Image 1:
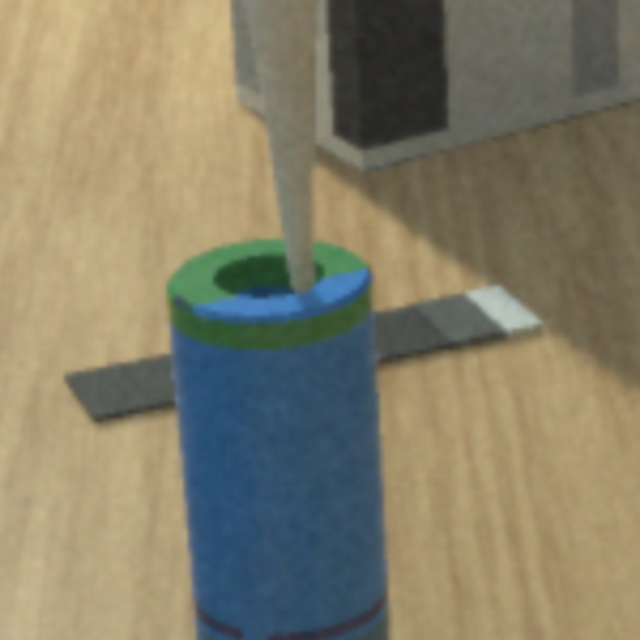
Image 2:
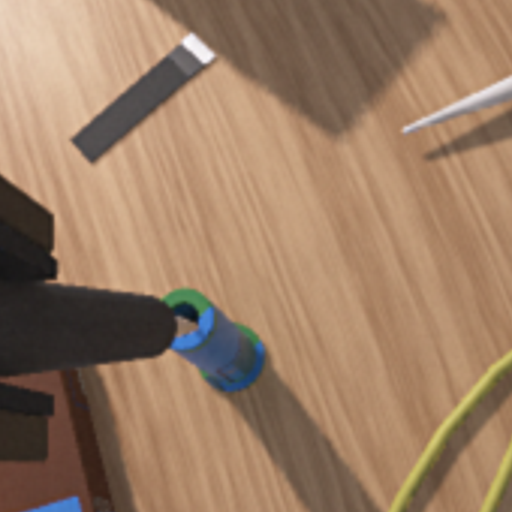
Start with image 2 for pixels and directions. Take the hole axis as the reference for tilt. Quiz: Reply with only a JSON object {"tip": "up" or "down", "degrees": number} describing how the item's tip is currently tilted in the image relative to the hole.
{"tip": "up", "degrees": 13.2}
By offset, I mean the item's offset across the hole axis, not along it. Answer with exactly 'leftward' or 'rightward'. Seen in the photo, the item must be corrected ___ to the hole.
leftward
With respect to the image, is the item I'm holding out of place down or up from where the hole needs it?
down
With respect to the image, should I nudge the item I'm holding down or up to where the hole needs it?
up
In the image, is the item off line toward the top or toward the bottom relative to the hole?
Toward the bottom
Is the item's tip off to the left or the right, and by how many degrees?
The left, 3.6°
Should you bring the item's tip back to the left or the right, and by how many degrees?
The right, 3.6°
